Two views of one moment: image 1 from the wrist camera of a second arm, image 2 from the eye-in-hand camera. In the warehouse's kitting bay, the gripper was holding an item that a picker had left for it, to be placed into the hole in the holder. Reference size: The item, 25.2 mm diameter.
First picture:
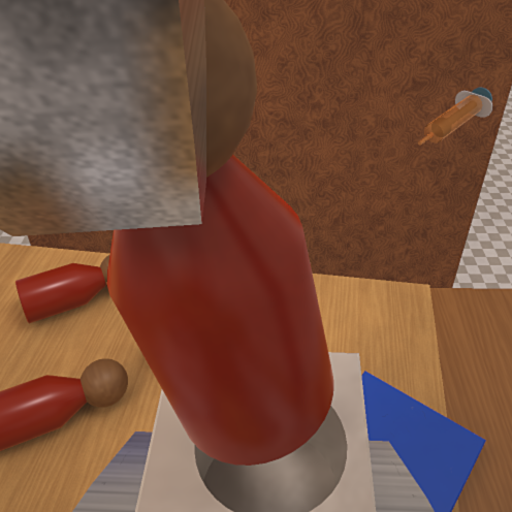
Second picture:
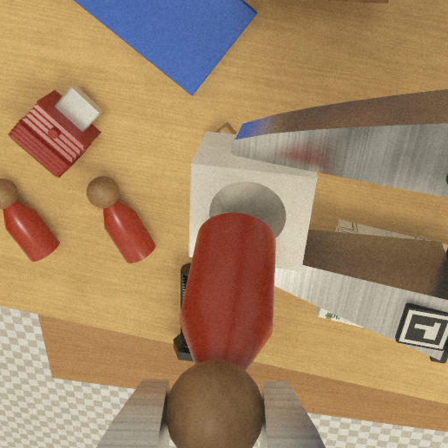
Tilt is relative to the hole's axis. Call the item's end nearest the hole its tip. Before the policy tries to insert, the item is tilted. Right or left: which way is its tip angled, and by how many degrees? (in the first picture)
Right, 12 degrees

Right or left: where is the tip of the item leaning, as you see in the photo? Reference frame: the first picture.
right

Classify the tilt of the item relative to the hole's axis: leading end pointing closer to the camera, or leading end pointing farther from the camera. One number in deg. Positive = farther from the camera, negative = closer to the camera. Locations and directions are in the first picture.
2

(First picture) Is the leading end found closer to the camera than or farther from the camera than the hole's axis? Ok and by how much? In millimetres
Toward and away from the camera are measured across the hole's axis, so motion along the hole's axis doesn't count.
farther, 2.2 mm

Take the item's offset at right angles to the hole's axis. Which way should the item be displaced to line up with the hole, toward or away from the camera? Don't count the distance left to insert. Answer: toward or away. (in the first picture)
toward

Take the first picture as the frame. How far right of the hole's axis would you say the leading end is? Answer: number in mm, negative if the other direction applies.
-2.5
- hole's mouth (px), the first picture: (270, 441)
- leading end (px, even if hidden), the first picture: (256, 389)
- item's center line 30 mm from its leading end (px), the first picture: (208, 258)
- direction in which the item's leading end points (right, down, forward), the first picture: [0.19, 0.75, 0.63]
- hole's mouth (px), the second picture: (247, 215)
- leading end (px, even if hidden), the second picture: (236, 240)
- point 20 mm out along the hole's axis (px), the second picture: (240, 250)
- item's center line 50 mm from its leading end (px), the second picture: (217, 390)
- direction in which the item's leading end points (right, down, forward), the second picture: [0.10, -0.65, 0.75]
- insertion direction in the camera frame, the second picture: [0.13, -0.48, 0.87]
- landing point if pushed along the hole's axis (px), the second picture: (240, 221)
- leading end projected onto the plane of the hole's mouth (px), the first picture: (256, 429)
